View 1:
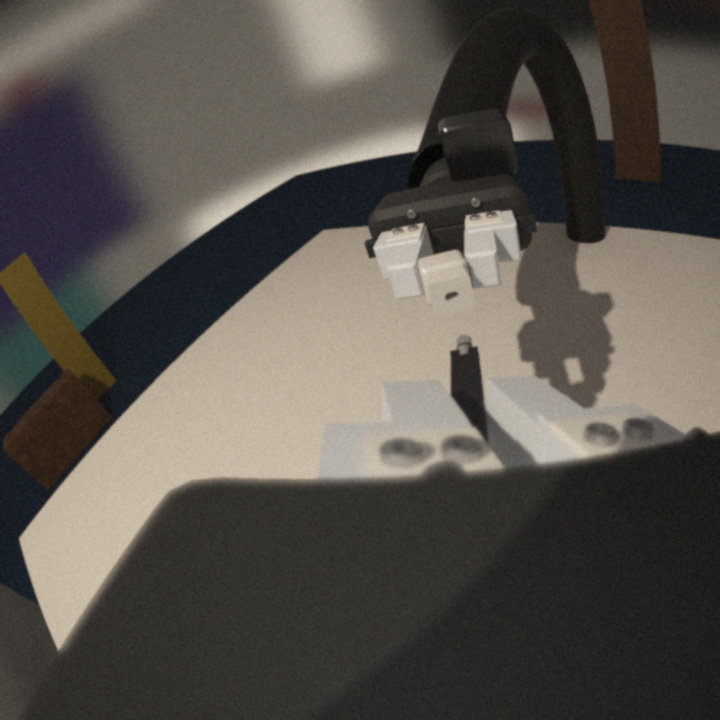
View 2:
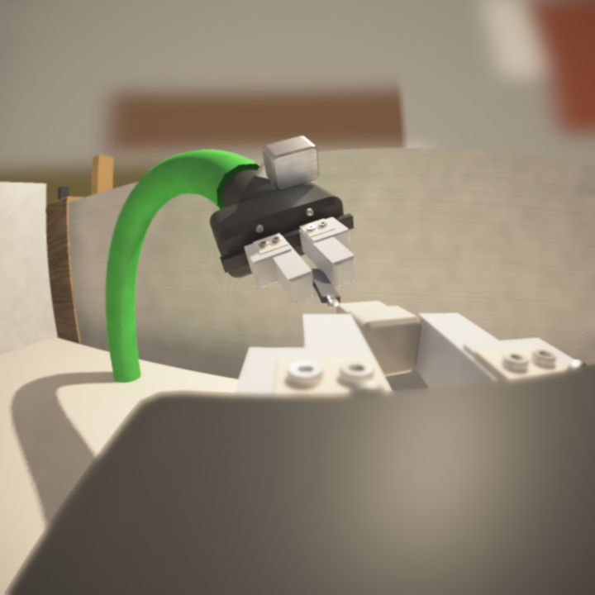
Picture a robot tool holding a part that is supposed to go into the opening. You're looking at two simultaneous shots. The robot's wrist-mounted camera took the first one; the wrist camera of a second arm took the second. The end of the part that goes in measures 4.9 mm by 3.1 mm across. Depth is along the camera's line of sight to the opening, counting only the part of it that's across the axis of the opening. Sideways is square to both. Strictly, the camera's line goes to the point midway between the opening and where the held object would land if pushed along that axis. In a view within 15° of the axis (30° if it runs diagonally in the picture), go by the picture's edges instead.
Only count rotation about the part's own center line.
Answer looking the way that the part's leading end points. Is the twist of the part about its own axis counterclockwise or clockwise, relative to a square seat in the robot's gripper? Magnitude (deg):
Counterclockwise, 18°
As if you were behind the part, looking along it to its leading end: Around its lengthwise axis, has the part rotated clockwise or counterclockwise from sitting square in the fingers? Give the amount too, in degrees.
Counterclockwise, 18°
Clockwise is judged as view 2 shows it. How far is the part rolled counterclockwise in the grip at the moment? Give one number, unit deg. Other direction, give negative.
-18
